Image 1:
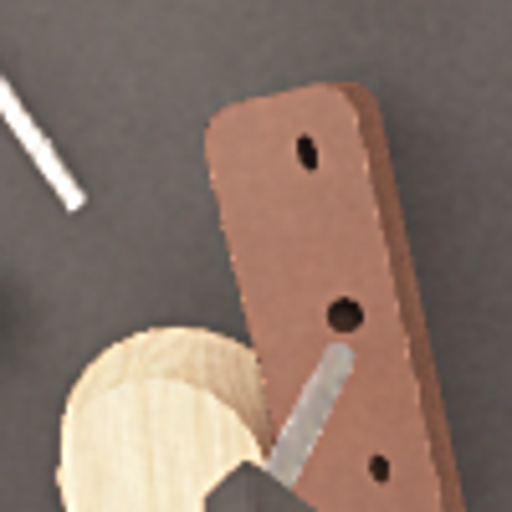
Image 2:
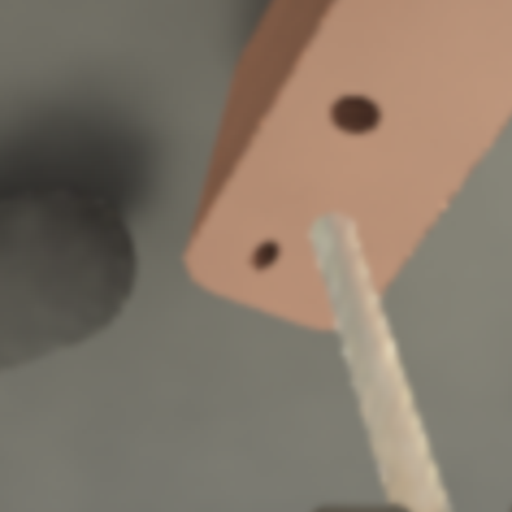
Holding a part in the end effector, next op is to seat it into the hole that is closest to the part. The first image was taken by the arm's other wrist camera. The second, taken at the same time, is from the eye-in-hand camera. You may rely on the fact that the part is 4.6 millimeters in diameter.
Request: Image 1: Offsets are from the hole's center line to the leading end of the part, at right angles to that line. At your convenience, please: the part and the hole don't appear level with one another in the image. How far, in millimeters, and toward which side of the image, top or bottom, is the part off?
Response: Toward the bottom, 1.5 mm
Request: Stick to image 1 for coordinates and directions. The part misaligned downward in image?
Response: Yes
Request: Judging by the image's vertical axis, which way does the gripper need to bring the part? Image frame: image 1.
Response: Up
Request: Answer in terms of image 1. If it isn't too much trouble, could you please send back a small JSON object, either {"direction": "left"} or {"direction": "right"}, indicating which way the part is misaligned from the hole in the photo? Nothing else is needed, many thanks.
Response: {"direction": "right"}
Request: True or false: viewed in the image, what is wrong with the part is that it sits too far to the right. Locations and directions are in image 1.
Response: True
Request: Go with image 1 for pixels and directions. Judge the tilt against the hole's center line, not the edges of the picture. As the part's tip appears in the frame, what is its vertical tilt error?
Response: Tip tilted up
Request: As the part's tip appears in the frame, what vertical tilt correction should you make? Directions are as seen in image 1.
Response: Tip tilted down
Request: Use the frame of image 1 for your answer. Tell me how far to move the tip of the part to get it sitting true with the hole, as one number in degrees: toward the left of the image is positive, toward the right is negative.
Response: 8°
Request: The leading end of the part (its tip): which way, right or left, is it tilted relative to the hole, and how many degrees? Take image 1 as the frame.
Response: Right, 8°
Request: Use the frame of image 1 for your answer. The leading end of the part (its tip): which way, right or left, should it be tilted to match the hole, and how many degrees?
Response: Left, 8°
